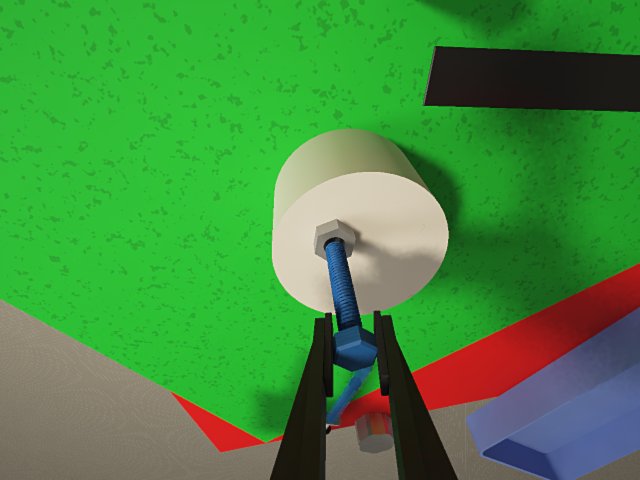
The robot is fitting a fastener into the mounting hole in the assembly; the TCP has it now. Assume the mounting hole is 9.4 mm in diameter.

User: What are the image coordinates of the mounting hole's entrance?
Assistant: [334, 246]
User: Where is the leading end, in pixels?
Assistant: [334, 249]
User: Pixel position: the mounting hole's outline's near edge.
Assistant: [333, 237]
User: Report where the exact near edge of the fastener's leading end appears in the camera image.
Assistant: [333, 241]
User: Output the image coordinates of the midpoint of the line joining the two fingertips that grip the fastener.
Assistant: [353, 320]
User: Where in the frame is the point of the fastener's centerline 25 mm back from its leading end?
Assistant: [343, 290]
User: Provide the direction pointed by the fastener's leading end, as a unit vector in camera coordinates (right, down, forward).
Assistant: [-0.08, -0.57, 0.82]
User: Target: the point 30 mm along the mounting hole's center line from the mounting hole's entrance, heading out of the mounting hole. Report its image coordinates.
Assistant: [344, 297]
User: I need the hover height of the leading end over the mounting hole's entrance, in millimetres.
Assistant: 2.6
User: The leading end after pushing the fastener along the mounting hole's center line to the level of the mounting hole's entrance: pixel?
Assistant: [334, 245]
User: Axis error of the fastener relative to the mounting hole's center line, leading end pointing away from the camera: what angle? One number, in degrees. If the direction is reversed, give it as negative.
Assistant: 0.1
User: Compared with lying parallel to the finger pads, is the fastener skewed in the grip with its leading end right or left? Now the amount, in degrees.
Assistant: 6.5° left
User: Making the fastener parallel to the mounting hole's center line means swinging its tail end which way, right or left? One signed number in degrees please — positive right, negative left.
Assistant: -0.1
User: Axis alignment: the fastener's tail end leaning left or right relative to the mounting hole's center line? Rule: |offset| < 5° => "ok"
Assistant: ok
